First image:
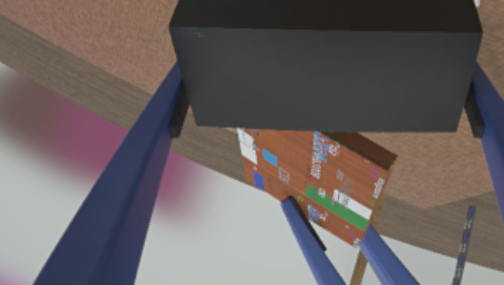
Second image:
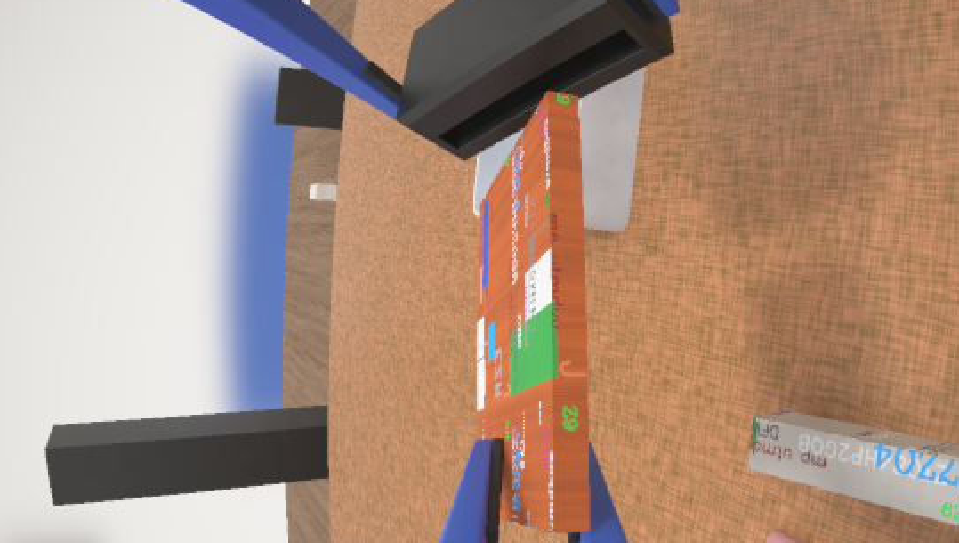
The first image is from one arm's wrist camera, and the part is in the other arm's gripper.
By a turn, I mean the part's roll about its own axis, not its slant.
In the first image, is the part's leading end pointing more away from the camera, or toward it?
Toward
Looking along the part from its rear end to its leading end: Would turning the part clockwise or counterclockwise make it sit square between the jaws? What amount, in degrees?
Counterclockwise, 17 degrees
